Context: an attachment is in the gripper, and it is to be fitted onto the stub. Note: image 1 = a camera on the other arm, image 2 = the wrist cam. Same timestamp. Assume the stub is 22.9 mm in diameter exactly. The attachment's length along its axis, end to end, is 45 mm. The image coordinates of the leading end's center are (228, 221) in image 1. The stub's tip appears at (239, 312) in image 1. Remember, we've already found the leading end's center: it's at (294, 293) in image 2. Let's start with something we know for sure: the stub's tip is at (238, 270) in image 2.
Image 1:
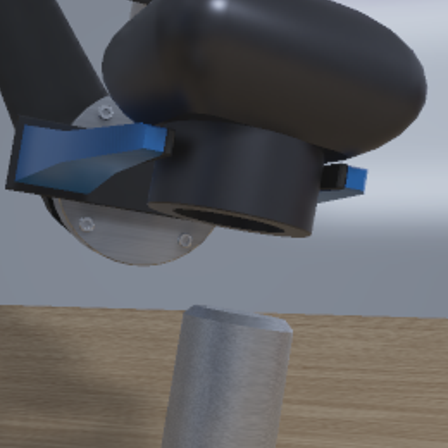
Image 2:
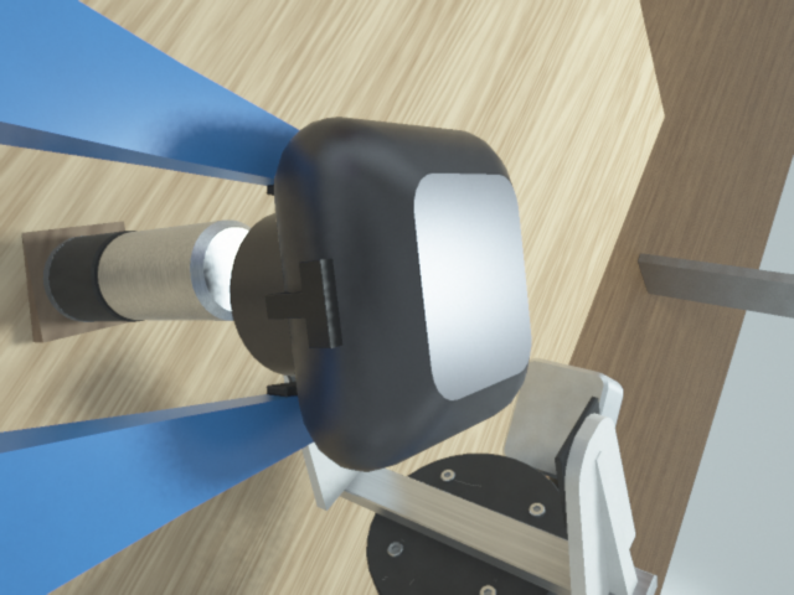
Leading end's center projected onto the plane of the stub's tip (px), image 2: (238, 294)
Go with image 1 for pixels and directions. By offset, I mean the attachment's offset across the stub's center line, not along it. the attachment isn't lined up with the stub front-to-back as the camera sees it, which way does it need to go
back, away from the camera
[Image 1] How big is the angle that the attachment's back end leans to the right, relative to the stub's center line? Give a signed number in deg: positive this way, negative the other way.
1
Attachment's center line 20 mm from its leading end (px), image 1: (245, 127)
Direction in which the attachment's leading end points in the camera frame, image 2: [-0.78, 0.05, 0.62]
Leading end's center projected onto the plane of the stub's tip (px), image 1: (214, 308)
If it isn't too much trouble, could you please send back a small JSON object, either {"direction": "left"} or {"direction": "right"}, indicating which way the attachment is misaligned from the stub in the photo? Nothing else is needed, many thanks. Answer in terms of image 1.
{"direction": "left"}
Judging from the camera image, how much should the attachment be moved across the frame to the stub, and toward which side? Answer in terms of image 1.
5.3 mm toward the right
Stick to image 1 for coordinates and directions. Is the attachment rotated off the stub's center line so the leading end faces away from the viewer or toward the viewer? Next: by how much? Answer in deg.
1° toward
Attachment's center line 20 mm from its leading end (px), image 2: (367, 288)
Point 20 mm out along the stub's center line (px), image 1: (254, 216)
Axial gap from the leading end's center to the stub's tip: 18.1 mm
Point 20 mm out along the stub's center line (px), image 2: (301, 266)
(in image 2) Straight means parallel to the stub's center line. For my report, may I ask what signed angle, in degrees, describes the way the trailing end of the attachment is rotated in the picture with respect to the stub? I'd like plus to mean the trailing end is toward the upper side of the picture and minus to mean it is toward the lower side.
+2°
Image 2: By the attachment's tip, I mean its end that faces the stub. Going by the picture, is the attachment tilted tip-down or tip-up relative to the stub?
tip-down
